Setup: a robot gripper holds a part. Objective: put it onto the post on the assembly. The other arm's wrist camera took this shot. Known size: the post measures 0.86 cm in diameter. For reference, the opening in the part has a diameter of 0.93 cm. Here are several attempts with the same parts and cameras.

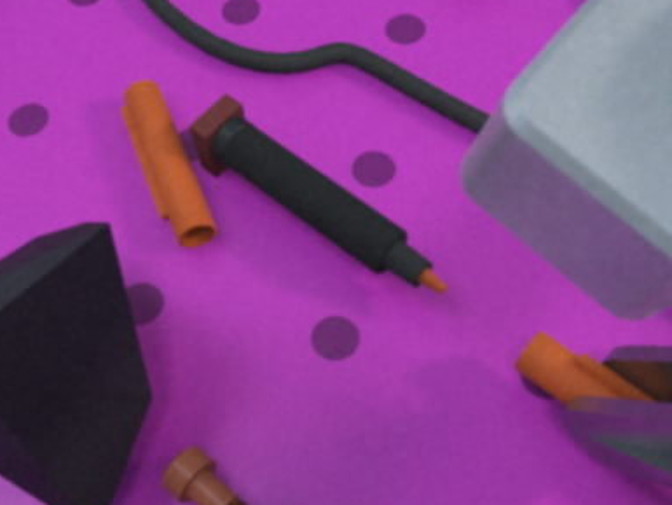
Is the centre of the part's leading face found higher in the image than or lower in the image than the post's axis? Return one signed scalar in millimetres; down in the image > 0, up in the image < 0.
0.0
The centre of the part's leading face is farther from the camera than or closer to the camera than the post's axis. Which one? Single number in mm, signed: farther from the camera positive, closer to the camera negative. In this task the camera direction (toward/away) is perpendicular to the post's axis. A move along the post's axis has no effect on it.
0.0
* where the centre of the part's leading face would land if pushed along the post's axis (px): (444, 290)

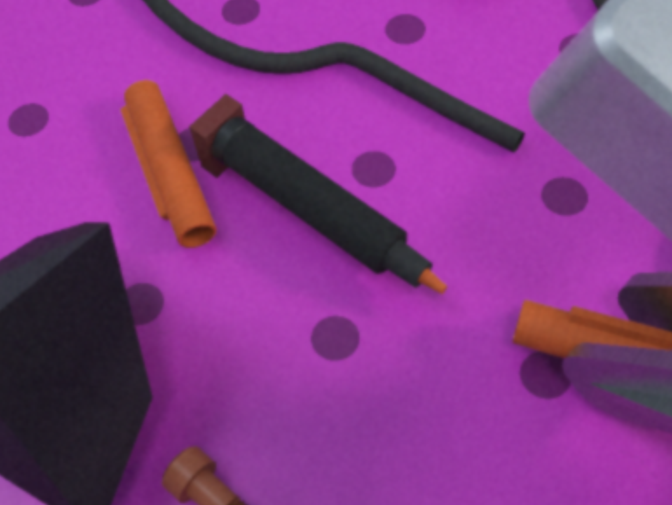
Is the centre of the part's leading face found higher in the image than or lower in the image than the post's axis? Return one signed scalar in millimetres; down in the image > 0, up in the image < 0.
-4.2
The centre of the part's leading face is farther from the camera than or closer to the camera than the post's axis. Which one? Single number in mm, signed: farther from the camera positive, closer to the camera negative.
1.7
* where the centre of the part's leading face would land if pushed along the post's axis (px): (455, 277)

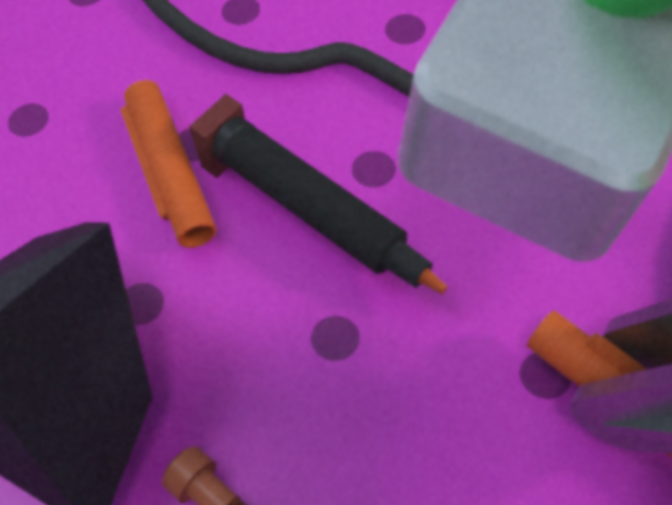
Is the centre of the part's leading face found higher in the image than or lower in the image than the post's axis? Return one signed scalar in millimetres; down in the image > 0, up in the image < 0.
-5.9
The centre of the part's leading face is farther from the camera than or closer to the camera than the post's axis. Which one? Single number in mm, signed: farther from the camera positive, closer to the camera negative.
3.0
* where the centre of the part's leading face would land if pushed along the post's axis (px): (460, 272)

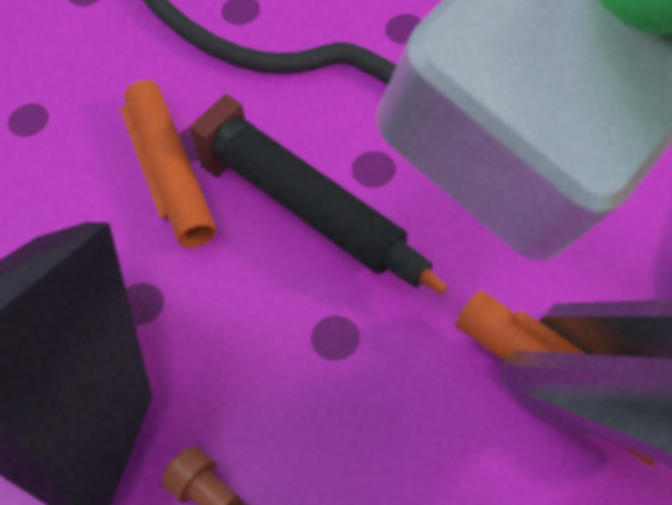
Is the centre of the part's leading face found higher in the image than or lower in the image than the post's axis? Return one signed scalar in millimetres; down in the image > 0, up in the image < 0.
0.2
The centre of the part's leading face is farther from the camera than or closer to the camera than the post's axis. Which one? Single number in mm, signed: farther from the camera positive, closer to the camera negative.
0.1
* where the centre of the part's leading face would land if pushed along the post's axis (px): (444, 290)

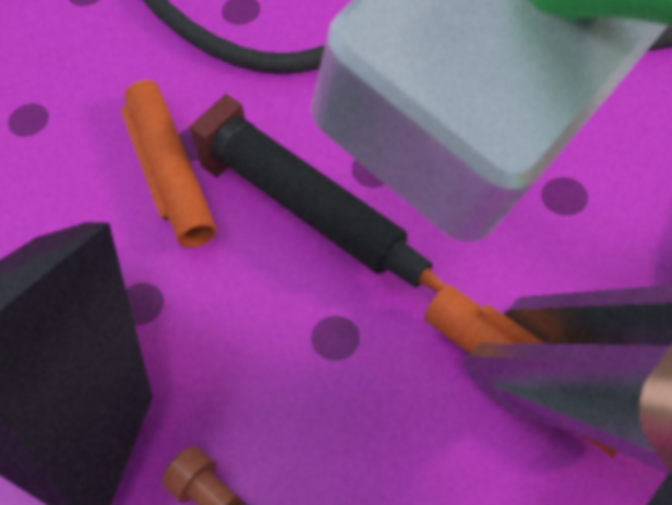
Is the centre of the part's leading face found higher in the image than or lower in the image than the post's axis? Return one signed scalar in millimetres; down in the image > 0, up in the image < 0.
3.6
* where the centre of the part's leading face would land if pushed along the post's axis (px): (436, 302)

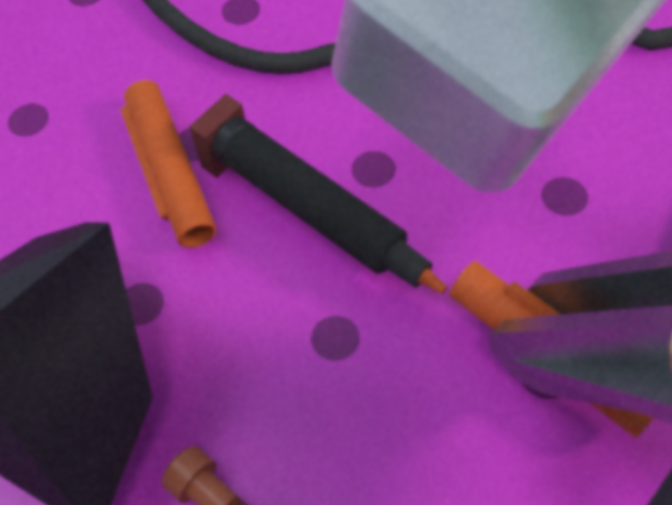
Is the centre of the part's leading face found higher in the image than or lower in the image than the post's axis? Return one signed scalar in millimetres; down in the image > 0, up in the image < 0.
-5.0
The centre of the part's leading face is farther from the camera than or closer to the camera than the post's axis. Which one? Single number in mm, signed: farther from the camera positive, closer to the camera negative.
0.0
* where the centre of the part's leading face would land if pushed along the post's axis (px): (456, 273)

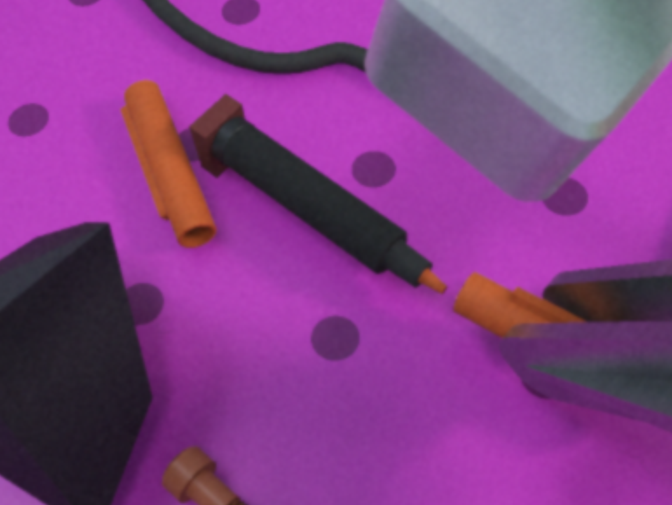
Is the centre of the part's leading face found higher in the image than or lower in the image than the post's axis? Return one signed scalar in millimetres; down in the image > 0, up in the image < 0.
-2.5
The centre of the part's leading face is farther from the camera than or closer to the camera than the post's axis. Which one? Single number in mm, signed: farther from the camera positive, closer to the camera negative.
-4.4
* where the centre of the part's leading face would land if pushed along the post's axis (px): (447, 279)
